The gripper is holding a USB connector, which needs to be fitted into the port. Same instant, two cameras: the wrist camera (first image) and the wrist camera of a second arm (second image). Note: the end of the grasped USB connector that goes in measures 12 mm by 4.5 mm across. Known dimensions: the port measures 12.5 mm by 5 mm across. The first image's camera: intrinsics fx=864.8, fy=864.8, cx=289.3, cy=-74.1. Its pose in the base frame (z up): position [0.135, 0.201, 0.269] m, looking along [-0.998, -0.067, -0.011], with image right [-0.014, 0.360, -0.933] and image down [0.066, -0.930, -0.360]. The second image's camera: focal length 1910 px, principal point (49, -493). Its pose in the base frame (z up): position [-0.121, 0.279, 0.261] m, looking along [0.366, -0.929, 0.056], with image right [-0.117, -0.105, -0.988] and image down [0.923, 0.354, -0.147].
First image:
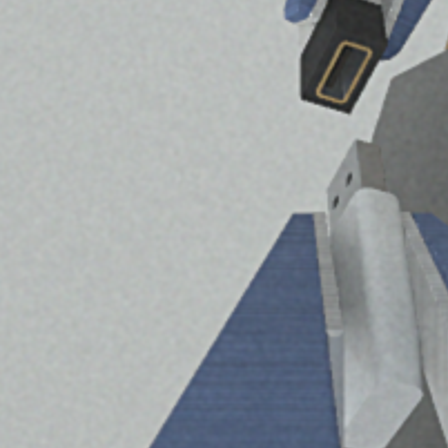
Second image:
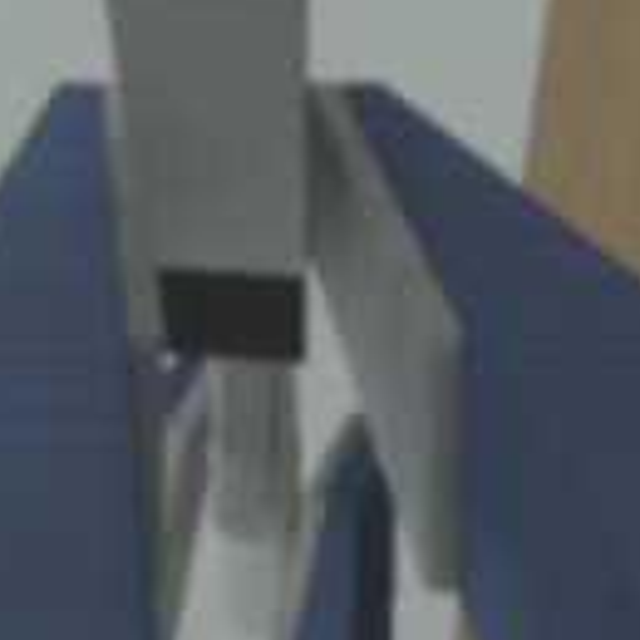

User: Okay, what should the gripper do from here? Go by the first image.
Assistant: It's lined up and straight, so push it straight in.
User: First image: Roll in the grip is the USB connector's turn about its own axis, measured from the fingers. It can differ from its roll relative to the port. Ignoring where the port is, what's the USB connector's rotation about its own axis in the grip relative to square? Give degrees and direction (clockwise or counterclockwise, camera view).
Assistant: 21° clockwise
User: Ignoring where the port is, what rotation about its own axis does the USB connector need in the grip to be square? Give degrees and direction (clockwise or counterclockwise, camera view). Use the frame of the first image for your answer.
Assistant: 21° counterclockwise
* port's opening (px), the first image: (343, 72)
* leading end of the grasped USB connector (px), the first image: (353, 167)
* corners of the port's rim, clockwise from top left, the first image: (344, 43), (369, 51), (342, 101), (318, 93)
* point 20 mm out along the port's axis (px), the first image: (350, 148)
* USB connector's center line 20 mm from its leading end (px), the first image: (363, 269)
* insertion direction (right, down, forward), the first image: [0.00, -0.48, 0.88]
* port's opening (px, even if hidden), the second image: (235, 233)
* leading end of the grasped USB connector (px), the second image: (247, 376)
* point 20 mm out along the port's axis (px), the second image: (243, 352)
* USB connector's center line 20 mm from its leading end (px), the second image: (255, 471)
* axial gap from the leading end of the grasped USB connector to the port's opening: 24 mm
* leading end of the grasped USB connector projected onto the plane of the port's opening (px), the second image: (237, 234)
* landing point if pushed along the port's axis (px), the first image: (344, 72)
